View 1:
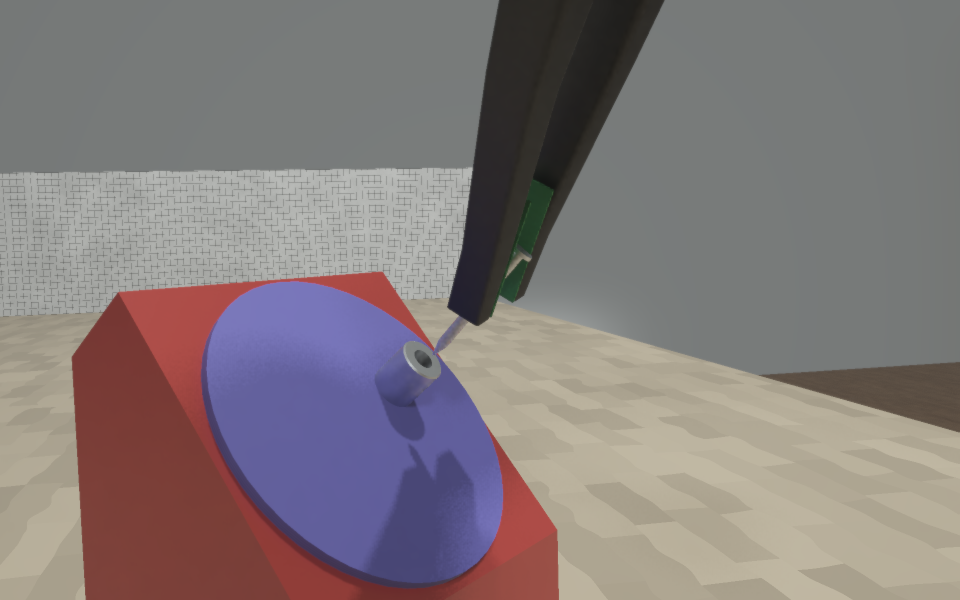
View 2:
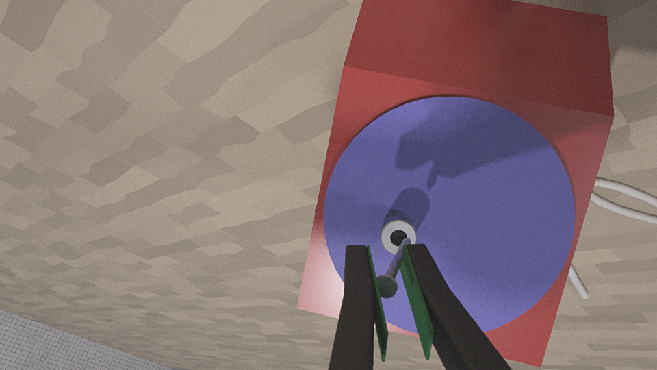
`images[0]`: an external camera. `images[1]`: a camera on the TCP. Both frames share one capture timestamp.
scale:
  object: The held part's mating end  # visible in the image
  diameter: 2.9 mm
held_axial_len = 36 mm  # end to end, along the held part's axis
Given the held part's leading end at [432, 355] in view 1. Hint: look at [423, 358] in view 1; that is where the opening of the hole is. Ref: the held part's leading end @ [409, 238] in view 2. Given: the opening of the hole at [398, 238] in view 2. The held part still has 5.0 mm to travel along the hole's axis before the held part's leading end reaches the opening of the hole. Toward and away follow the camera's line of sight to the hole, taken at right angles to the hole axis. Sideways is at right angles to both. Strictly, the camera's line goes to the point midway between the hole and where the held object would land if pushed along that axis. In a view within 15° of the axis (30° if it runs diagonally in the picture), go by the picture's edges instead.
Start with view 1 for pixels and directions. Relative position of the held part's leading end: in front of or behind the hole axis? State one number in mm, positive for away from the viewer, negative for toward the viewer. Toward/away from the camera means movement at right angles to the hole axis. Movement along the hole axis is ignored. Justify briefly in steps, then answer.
View 1: leading end at [432, 355], hole at [423, 358]
View 2: leading end at [409, 238], hole at [398, 238]
Let g be the gap along the axis, d the offset away from view 1's camera, and s the offset downward in view 1
s ≈ 1.0 mm
In view 1 it looks 2.3 mm out along the axis: 0.84 g + 0.54 d = 2.3
In view 2 it looks 3.3 mm across the axis (right is positive): -1.0 d - 0.07 s = 3.3
Solving: g = 4.9 mm, d = -3.4 mm
Answer: -3.4
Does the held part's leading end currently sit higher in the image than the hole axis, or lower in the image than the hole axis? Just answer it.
lower
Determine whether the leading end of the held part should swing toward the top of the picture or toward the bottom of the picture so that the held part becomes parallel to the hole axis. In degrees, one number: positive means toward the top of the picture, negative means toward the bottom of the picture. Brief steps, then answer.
Leading end at [432, 355]
30 mm back along its center line: [507, 267]
If it were straight, that would be at [509, 280]
The difference has a component of 11.2 px toward the top of the picture
At about 4.14 px/mm, that's 11.2 / 4.14 = 2.7 mm
Its back end leans asin(2.7 / 30) = 5° that way, so its leading end points toward the bottom of the picture
Answer: 5
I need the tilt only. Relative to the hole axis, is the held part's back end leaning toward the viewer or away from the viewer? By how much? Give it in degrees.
away, 12°
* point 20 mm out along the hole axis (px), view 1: [471, 311]
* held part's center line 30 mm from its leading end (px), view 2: [389, 277]
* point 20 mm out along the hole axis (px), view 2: [399, 255]
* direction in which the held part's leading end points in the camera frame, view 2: [0.33, -0.26, 0.91]
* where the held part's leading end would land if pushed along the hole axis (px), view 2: [408, 234]
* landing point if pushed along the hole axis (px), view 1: [420, 366]
